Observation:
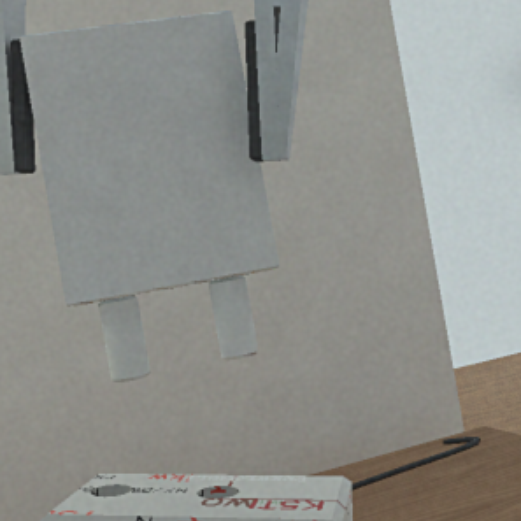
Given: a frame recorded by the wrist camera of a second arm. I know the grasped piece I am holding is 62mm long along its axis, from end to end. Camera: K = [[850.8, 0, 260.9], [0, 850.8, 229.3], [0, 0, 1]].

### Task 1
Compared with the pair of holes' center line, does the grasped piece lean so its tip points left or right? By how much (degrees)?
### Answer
right, 8 deg
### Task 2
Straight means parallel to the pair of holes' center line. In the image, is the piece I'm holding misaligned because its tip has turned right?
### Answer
Yes
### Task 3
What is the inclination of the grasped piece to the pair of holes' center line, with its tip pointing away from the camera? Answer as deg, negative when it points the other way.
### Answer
-4
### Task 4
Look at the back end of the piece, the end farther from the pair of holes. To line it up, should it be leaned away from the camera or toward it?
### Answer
Toward it
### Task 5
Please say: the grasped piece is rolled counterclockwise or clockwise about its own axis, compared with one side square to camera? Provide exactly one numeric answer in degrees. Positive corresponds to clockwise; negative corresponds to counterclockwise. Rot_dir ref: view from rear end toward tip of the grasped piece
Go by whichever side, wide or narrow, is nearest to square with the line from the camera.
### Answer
-5
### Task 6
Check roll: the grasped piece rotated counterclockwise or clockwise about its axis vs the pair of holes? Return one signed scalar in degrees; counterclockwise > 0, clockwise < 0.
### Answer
21
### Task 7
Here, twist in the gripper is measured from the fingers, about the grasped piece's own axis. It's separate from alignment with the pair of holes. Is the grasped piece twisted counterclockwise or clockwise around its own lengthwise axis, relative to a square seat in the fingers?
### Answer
counterclockwise
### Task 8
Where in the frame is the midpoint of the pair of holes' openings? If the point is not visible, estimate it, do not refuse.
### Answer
[164, 491]
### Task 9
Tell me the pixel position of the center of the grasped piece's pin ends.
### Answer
[186, 367]
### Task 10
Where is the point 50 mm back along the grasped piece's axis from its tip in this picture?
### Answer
[138, 96]
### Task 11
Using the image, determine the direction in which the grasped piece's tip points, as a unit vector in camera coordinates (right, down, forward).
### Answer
[0.18, 0.98, -0.06]
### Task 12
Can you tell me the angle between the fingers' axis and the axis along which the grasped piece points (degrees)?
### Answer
9 deg
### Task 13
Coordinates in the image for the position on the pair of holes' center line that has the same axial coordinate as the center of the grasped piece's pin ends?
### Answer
[159, 368]
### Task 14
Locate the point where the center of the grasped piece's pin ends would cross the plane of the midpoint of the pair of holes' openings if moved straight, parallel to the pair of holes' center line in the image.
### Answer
[191, 491]
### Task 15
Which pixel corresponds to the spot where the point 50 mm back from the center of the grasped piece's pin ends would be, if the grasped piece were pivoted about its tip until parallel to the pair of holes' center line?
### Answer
[177, 89]
